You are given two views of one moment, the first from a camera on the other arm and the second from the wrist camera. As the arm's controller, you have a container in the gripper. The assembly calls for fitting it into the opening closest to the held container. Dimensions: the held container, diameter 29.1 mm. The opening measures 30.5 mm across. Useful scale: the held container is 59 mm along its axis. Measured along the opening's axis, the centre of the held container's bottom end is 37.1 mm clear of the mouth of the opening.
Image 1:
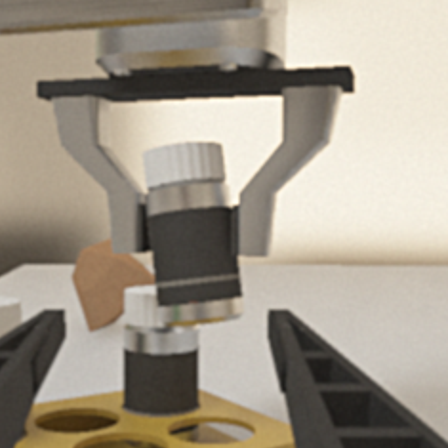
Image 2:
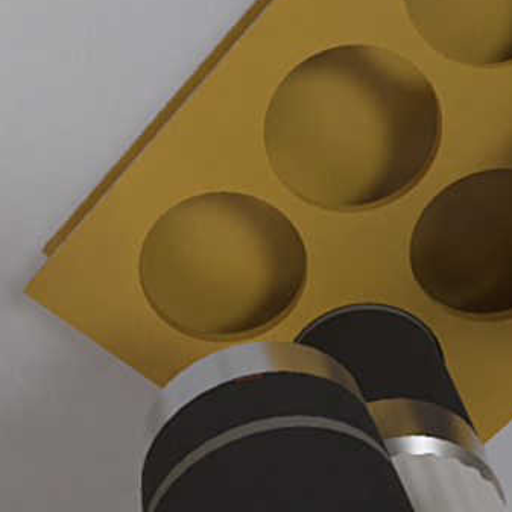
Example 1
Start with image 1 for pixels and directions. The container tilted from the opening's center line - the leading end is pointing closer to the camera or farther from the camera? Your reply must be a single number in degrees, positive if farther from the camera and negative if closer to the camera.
-6

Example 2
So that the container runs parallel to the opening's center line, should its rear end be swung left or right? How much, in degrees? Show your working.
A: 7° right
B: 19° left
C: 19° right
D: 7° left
Leading end at (202, 322)
50 mm back along its center line: (185, 176)
If it were straight, that would be at (204, 173)
The difference has a component of 18.6 px left
At about 2.98 px/mm, that's 18.6 / 2.98 = 6.2 mm
Its rear end leans asin(6.2 / 50) = 7° that way, so its leading end points right
=> A

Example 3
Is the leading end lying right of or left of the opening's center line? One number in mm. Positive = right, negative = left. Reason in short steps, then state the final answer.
Leading end at (202, 322), opening at (211, 429)
Gap along the axis ≈ 37.1 mm
Pushed straight in, it lands at (201, 428)
Its miss has a component of 9.6 px left
Scale that way ≈ 2.91 px/mm
Offset = 9.6 / 2.91 = 3.3 mm
=> -3.3

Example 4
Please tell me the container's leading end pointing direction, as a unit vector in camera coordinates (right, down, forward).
[0.11, 0.99, 0.00]

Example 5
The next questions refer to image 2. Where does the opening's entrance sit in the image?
(223, 269)

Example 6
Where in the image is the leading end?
(251, 424)

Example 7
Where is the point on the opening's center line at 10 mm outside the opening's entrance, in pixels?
(223, 302)

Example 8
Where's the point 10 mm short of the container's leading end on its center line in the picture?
(268, 492)

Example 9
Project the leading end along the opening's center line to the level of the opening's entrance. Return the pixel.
(242, 268)
